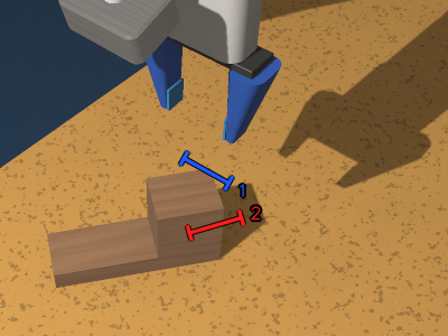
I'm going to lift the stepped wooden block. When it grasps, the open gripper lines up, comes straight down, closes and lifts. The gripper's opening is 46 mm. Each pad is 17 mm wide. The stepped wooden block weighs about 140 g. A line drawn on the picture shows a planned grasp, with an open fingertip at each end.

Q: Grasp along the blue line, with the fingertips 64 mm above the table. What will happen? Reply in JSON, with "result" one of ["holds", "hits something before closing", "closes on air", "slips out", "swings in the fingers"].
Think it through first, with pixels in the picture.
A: Open fingertips: (184, 158) and (228, 183)
Way in: clear.
The fingers overlap it by 2 mm from their tips.
They meet a corner or a slope.
That's too steep for friction to hold.
Answer: {"result": "slips out"}
